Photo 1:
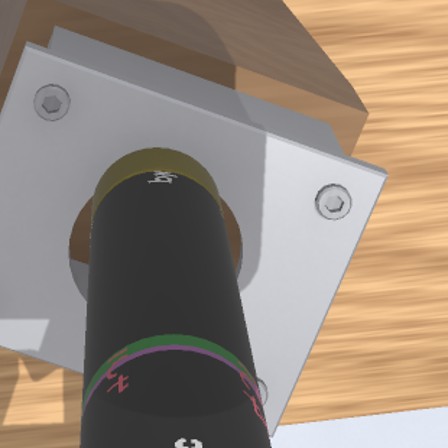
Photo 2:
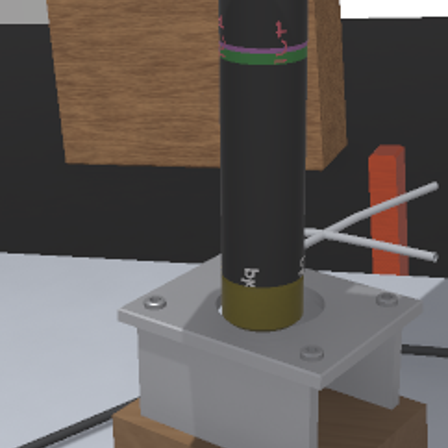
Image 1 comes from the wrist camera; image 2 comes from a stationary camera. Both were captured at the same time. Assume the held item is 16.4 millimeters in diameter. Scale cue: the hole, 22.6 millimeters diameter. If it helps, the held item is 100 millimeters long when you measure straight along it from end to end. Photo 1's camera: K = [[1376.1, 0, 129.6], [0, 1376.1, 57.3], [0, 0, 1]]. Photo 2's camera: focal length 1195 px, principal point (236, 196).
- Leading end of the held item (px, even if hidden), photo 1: (156, 206)
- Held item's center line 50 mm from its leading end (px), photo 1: (170, 397)

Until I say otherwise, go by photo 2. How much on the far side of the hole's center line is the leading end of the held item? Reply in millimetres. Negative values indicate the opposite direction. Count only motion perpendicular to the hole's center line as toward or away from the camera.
-6.3

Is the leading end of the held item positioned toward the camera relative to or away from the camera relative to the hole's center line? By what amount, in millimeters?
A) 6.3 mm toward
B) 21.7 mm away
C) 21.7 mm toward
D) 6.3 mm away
A
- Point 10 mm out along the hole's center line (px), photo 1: (158, 284)
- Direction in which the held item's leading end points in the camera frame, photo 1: [-0.01, -0.25, 0.97]
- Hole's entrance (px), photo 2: (270, 303)
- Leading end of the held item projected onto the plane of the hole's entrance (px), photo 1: (156, 205)

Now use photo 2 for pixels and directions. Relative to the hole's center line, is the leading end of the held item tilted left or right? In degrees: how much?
0°

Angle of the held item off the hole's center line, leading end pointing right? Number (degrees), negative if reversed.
0
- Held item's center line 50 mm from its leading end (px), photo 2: (263, 73)
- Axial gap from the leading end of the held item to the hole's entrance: 0.1 mm
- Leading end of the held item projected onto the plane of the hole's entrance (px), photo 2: (262, 316)
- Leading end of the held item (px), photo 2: (262, 315)
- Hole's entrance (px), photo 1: (155, 252)
